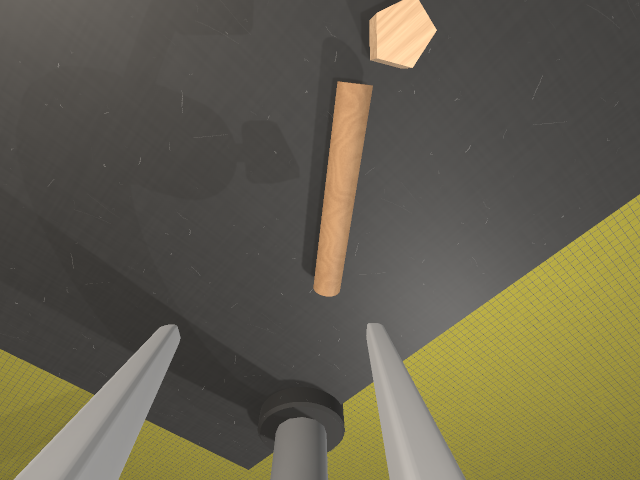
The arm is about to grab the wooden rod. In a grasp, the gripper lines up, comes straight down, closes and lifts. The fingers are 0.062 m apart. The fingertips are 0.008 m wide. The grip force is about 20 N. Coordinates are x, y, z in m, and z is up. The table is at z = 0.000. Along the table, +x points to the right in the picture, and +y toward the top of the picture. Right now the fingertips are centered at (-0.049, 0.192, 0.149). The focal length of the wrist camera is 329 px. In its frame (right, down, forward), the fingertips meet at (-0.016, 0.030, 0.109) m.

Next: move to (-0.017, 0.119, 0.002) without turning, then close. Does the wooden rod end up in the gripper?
Yes.

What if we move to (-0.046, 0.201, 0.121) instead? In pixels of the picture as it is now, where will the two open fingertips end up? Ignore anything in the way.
(209, 265) and (367, 264)

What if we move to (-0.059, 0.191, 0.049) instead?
(224, 218) and (327, 217)
